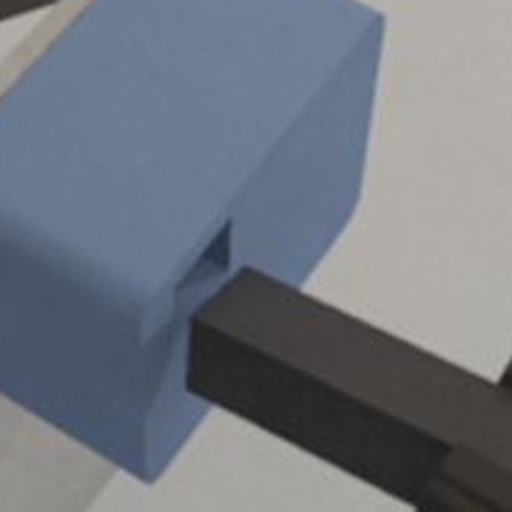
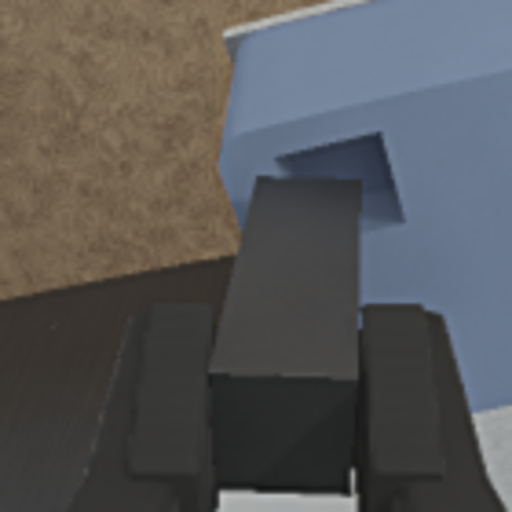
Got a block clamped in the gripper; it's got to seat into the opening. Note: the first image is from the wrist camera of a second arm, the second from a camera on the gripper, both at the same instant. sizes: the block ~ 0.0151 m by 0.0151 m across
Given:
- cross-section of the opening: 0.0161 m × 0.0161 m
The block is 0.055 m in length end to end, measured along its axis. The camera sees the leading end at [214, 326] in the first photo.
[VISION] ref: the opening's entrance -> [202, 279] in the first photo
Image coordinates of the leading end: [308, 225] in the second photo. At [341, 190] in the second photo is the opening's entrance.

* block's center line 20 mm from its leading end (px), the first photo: [326, 381]
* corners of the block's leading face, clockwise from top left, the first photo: [189, 315], [244, 263], [237, 337], [184, 389]
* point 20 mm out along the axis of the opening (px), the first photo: [312, 341]
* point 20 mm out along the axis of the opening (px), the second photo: [343, 262]
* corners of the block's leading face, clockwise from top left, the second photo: [256, 175], [361, 178], [358, 273], [257, 269]
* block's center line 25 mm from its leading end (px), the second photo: [298, 303]
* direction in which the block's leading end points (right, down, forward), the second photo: [0.06, -0.56, 0.82]
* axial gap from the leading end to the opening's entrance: 6 mm
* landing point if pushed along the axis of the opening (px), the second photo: [308, 205]
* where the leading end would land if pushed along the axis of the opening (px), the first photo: [182, 308]
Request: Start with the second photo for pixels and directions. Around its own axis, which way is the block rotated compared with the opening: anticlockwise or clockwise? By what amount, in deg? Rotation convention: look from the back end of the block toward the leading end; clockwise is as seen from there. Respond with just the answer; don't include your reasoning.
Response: 16° clockwise
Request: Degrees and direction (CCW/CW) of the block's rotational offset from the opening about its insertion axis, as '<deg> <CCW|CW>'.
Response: 16 CW
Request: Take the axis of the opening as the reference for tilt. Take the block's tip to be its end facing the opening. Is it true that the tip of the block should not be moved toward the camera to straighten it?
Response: No
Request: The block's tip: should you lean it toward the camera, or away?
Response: toward
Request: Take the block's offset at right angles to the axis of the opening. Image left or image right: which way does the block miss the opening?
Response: Image left
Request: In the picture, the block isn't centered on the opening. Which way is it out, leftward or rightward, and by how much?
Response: Leftward, 5 mm
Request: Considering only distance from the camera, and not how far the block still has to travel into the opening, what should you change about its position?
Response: Move it closer to the camera
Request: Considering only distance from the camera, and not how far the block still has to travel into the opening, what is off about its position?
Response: It is too far from the camera
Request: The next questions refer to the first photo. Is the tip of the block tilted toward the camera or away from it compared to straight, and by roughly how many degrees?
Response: Away from the camera, 7°
